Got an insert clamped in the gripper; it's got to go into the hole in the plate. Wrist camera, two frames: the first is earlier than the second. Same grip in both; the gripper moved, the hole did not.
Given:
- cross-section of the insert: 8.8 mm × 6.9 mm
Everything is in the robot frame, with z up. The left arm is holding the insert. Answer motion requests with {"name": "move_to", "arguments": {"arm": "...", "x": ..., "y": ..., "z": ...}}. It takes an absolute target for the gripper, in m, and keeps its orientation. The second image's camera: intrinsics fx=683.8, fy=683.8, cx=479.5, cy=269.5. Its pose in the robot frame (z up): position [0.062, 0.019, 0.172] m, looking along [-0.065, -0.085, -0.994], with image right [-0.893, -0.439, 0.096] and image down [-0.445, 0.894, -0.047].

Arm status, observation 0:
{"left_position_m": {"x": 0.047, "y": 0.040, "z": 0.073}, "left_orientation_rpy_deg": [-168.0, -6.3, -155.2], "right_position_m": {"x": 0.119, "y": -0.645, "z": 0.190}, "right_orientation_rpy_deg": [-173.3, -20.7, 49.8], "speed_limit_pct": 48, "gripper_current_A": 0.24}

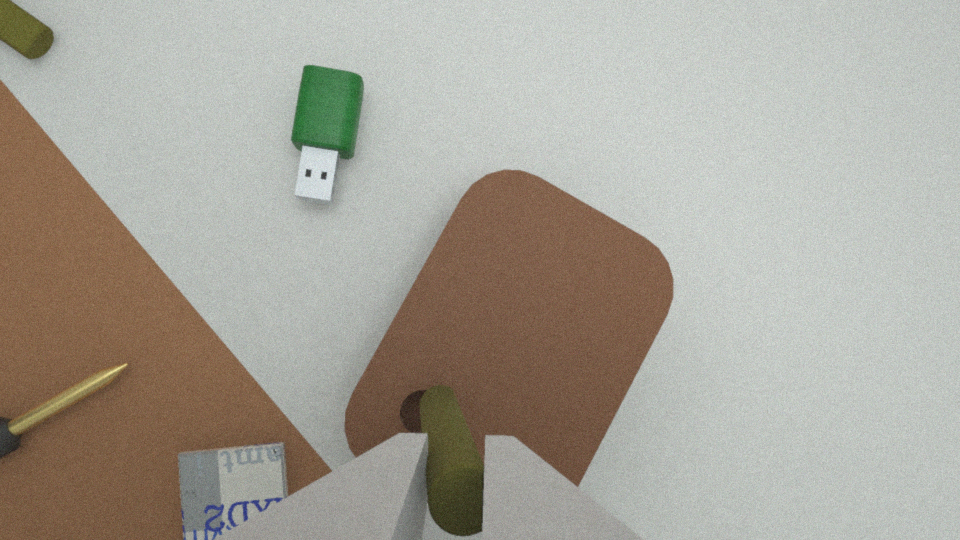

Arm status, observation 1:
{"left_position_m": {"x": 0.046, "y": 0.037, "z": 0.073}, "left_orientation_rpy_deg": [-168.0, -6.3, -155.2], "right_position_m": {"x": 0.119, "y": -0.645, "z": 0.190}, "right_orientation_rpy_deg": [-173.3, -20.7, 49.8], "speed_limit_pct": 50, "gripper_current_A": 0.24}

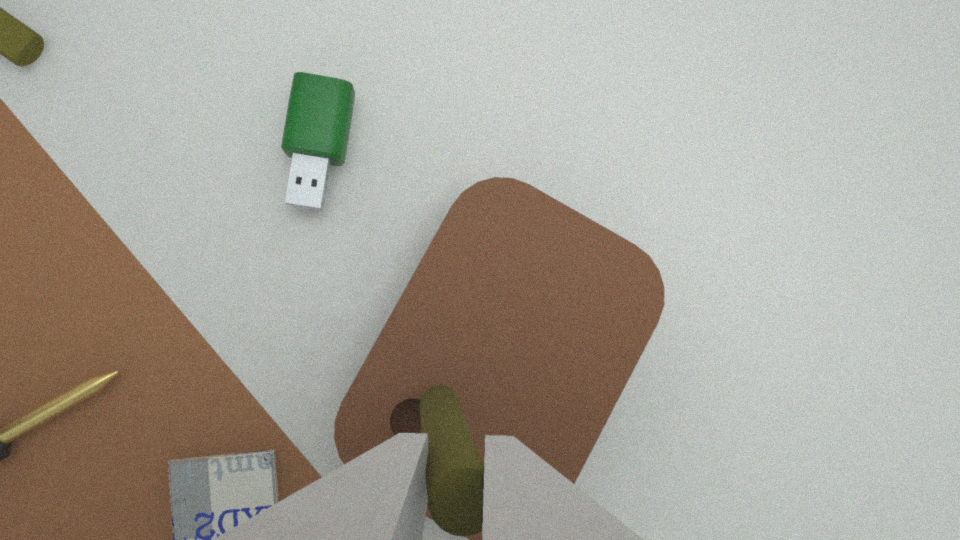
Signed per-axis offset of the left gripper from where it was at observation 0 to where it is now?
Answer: {"x": -0.001, "y": -0.003, "z": 0.000}
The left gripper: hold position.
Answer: {"name": "move_to", "arguments": {"arm": "left", "x": 0.046, "y": 0.037, "z": 0.073}}
